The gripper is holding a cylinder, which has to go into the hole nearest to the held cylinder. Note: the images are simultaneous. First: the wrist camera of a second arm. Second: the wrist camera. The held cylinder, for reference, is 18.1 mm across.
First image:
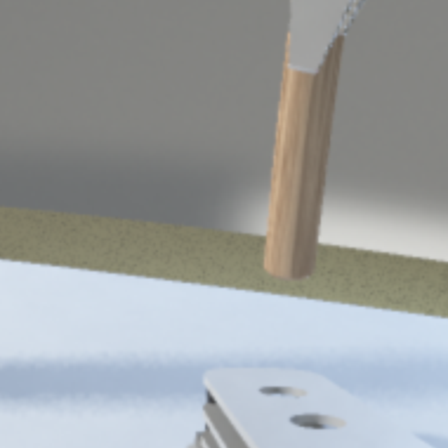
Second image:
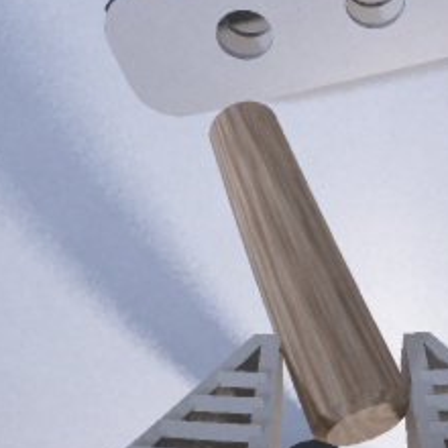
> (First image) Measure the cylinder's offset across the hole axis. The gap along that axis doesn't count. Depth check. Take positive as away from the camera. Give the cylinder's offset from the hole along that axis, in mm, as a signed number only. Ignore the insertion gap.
-4.1

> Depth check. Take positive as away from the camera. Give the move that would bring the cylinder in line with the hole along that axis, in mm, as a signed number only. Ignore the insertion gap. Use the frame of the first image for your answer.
+4.1

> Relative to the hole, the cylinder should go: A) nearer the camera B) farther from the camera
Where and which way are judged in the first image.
B

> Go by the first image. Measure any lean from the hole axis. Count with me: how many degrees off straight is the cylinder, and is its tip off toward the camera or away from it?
19 degrees, away from the camera.
